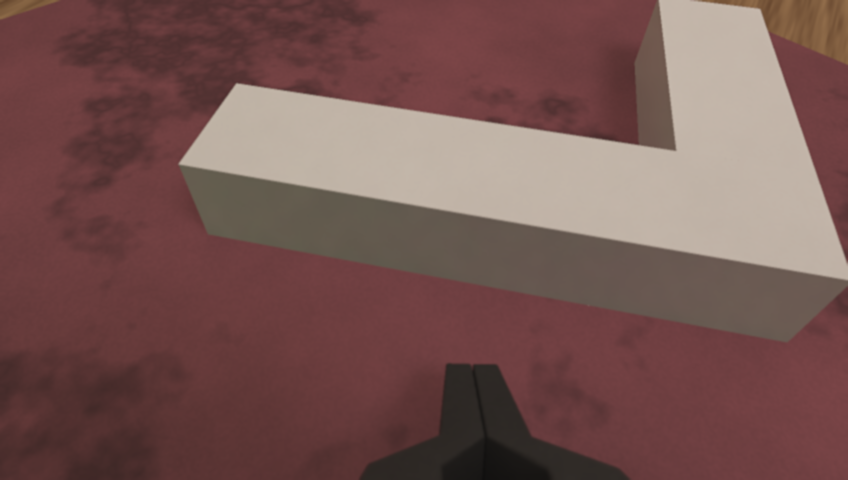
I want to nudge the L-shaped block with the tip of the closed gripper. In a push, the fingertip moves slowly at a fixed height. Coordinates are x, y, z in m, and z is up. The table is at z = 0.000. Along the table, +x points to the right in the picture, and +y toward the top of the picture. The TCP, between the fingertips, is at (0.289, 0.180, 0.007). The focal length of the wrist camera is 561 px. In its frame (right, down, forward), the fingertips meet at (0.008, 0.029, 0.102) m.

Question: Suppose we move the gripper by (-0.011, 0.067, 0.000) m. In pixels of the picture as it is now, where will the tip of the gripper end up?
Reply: (412, 149)

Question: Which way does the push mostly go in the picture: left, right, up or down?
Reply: up

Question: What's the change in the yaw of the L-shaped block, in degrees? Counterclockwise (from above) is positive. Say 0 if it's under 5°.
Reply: -26
